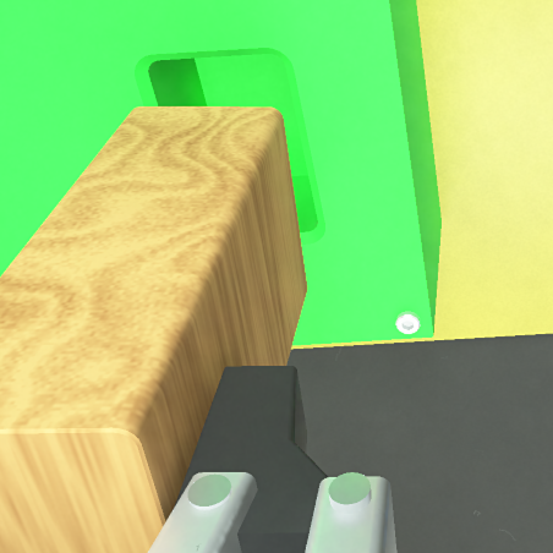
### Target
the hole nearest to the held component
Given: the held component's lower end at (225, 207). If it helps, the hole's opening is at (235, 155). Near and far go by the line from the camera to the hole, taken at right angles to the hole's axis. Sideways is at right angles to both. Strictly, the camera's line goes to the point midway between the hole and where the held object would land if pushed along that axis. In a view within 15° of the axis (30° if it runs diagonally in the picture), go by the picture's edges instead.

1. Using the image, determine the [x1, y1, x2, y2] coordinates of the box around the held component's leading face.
[127, 105, 309, 296]
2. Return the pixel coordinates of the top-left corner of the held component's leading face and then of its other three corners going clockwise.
(127, 105), (282, 106), (309, 295), (175, 296)
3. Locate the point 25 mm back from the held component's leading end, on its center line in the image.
(187, 286)
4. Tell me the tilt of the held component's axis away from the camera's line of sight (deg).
34
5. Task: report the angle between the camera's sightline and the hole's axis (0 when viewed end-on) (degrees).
31
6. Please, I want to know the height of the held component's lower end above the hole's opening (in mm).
24.8
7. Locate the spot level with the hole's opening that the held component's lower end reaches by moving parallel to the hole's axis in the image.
(253, 147)
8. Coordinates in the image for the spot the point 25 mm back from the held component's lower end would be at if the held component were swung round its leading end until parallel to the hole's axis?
(187, 286)
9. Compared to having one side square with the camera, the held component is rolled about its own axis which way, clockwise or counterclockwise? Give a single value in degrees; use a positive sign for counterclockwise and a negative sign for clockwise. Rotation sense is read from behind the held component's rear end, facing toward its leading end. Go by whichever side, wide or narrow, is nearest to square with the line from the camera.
30
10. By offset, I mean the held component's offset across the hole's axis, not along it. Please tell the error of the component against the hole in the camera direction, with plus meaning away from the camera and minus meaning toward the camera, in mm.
-3.9 mm
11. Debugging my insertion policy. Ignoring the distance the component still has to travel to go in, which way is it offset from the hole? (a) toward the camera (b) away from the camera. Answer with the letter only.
a
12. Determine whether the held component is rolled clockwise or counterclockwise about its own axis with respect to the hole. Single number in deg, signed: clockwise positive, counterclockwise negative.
4
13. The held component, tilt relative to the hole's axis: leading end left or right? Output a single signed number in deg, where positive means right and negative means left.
0
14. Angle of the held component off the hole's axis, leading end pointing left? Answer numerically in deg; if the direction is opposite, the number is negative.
0
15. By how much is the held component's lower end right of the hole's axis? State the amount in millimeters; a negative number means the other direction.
2.5
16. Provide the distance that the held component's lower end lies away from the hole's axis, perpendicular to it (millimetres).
4.6
